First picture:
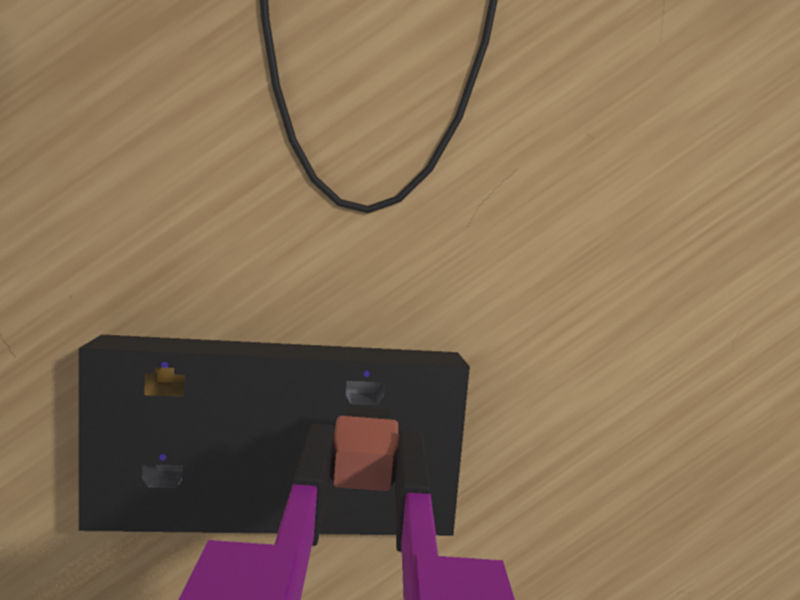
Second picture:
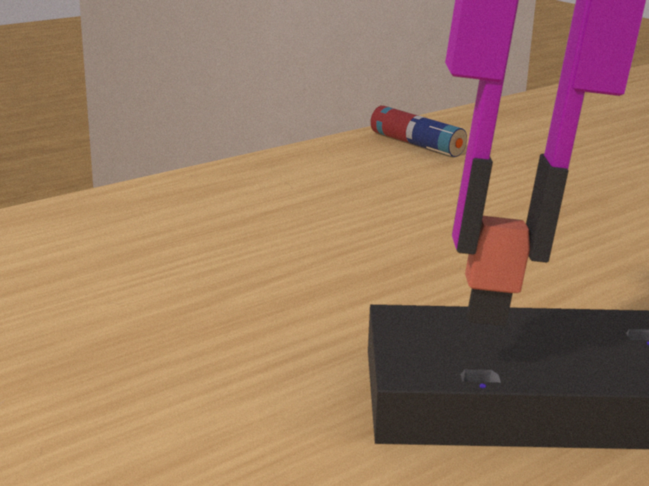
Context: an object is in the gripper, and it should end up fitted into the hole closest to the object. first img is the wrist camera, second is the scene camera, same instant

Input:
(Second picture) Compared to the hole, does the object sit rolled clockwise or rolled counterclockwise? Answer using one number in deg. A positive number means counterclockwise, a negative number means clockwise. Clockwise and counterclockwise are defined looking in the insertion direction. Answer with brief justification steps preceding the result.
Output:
Across its tip, its midline runs from (466, 317) to (504, 321)
Matched to the hole, that would run from (466, 317) to (504, 321)
So it's rolled about 0°
So: 0
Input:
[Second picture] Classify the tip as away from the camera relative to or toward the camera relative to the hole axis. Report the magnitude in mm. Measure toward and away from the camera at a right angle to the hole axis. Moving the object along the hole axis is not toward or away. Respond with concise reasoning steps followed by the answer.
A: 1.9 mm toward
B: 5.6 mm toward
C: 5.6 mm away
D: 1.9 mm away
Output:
The second picture: tip at (485, 319), hole at (479, 375)
The first picture: tip at (367, 419), hole at (365, 393)
Let g be the gap along the axis, d the offset away from the second picture's camera, and s the offset to the right in the second picture
s ≈ 0.0 mm
In the second picture it looks 18.7 mm out along the axis: 0.86 g + 0.51 d = 18.7
In the first picture it looks 8.0 mm out along the axis: 0.31 g + 0.86 d - 0.41 s = 8.0
Solving: g = 20.6 mm, d = 1.9 mm
So: D
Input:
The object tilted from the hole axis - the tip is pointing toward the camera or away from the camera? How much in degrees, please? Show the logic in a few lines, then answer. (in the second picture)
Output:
Tip at (485, 319)
30 mm back along its center line: (501, 235)
If it were straight, that would be at (493, 236)
The difference has a component of 1.9 px away from the camera
At about 1.21 px/mm, that's 1.9 / 1.21 = 1.6 mm
Its rear end leans asin(1.6 / 30) = 3° that way, so its tip points toward the camera
So: 3° toward
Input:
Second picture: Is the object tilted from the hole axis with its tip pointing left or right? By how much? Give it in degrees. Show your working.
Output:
Tip at (485, 319)
30 mm back along its center line: (501, 235)
If it were straight, that would be at (493, 236)
The difference has a component of 7.9 px right
At about 3.17 px/mm, that's 7.9 / 3.17 = 2.5 mm
Its rear end leans asin(2.5 / 30) = 5° that way, so its tip points left
So: 5° left
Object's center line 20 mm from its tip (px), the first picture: (365, 447)
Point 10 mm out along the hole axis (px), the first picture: (367, 402)
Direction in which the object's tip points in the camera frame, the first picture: [-0.02, -0.19, 0.98]
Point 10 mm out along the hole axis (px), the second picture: (482, 350)
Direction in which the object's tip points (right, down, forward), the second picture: [-0.12, 0.92, 0.37]
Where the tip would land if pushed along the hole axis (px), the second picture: (479, 372)
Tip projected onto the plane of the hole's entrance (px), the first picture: (363, 398)
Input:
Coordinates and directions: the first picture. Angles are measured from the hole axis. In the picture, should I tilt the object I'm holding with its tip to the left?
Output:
Yes
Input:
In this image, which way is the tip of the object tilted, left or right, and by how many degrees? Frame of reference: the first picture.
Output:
Right, 6 degrees
